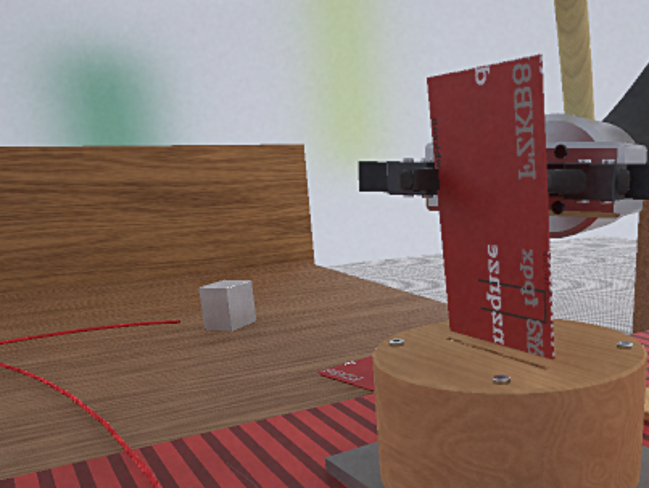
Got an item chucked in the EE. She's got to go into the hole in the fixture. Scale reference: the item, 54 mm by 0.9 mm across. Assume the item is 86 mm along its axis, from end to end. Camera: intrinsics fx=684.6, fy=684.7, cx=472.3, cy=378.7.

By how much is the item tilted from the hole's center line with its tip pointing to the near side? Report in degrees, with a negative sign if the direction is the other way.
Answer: -1.4
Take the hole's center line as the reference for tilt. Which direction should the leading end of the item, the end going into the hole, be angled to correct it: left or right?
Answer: left
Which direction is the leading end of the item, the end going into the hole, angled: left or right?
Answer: right
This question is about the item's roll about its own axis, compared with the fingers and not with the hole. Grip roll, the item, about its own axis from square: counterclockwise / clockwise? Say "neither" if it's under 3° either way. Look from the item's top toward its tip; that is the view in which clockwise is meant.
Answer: clockwise
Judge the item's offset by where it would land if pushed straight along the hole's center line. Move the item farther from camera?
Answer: Yes
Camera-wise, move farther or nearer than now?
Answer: Farther
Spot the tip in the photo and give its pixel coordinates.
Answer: (497, 344)
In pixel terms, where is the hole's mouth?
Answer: (494, 352)
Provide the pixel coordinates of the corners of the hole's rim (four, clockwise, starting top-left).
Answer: (449, 338), (451, 338), (547, 367), (544, 368)
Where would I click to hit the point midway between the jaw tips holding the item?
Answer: (460, 181)
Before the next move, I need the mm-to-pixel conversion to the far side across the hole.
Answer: 0.8
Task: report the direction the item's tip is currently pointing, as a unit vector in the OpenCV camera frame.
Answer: [0.08, 0.94, 0.33]
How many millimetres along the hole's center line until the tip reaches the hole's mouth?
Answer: 6.3 mm
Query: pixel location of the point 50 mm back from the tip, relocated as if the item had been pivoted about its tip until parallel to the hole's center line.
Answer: (496, 191)
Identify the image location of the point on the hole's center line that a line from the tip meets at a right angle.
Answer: (494, 335)
